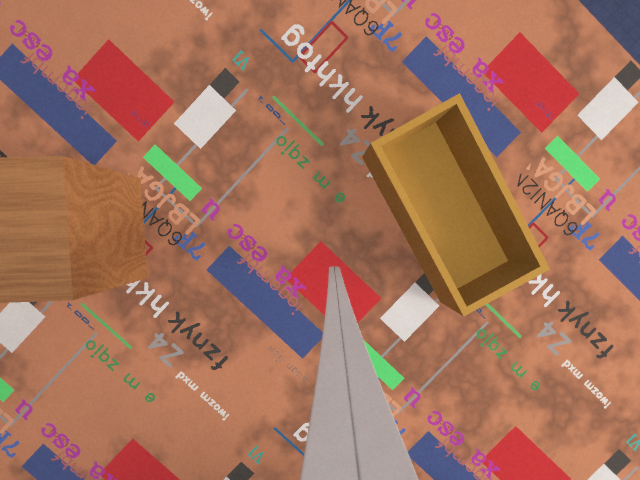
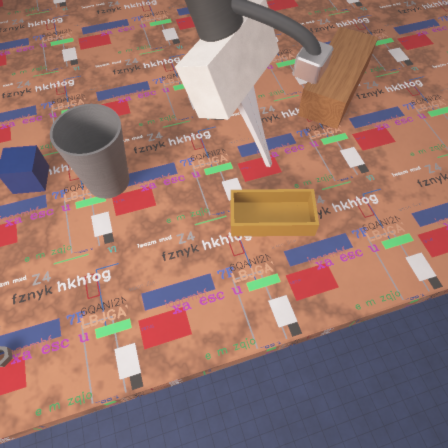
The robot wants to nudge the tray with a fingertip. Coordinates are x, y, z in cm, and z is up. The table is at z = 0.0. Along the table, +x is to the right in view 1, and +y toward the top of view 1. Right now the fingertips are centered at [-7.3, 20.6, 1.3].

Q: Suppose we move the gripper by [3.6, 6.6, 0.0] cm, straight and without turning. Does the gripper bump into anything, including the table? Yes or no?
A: Yes

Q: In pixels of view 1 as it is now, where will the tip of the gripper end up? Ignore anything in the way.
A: [395, 157]

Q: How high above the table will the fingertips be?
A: 1.3 cm

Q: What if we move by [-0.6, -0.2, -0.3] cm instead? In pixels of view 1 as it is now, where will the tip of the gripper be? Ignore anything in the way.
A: [324, 273]

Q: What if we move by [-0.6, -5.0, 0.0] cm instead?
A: [323, 353]

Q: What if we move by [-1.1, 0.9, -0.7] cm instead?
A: [315, 253]

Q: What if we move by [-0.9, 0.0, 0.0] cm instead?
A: [319, 270]

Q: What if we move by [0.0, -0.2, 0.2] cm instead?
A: [334, 274]
